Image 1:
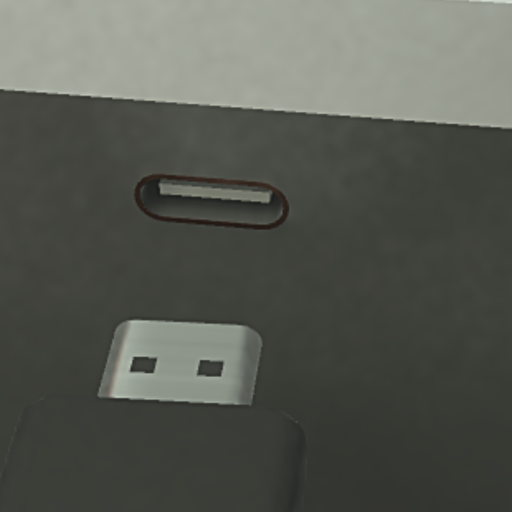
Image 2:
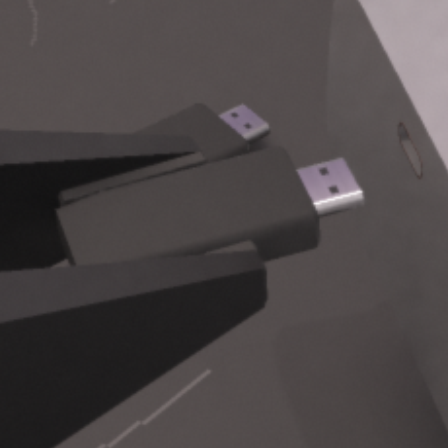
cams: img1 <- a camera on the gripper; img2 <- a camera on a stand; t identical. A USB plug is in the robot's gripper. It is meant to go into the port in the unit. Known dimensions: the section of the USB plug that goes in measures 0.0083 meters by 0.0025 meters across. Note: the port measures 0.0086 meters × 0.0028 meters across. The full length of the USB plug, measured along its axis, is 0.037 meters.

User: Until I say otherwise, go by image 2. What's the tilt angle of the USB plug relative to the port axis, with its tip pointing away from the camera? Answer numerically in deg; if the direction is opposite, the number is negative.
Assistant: -1

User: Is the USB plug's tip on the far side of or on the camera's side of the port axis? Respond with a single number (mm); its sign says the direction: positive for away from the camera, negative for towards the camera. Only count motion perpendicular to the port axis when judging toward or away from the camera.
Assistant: 2.3

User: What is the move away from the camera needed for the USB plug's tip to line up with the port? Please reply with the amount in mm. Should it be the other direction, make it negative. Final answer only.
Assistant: -2.3

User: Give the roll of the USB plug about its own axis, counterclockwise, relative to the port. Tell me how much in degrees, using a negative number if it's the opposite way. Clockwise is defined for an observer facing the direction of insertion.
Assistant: 0

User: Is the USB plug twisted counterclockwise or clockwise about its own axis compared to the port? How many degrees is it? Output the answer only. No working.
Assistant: 0°

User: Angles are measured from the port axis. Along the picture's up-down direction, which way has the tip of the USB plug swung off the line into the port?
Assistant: Upward

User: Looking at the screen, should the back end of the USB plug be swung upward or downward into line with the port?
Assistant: upward

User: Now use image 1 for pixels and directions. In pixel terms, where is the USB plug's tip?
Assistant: [189, 334]

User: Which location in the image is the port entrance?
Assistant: [211, 201]

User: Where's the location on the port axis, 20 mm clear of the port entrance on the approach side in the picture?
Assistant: [120, 466]

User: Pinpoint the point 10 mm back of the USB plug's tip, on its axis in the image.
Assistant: [155, 487]

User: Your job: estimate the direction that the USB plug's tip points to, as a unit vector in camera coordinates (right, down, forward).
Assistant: [0.07, -0.54, 0.84]

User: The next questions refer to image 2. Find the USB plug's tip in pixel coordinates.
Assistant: [353, 181]

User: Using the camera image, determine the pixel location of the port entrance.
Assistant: [410, 150]

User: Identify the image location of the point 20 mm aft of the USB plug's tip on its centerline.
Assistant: [202, 221]

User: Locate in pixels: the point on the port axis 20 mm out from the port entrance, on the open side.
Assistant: [256, 174]

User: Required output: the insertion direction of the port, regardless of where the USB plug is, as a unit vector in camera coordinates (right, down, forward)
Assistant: [0.97, -0.14, 0.21]

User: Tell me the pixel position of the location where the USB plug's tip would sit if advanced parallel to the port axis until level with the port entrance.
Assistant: [408, 172]

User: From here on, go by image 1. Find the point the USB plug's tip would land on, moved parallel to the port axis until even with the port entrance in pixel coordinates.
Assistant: [217, 248]
